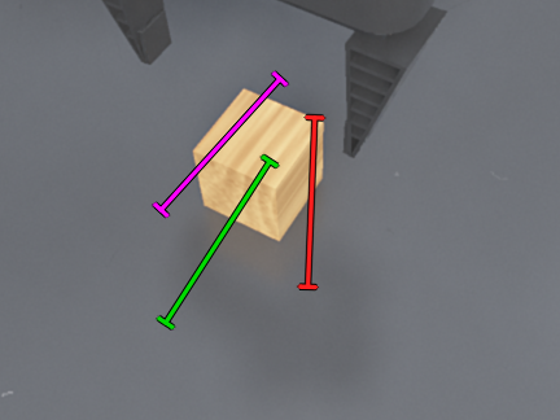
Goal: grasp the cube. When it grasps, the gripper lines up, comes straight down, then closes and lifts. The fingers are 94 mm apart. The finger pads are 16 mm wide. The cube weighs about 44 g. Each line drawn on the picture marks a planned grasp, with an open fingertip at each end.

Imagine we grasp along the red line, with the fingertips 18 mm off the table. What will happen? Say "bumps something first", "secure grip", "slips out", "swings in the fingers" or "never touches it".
slips out
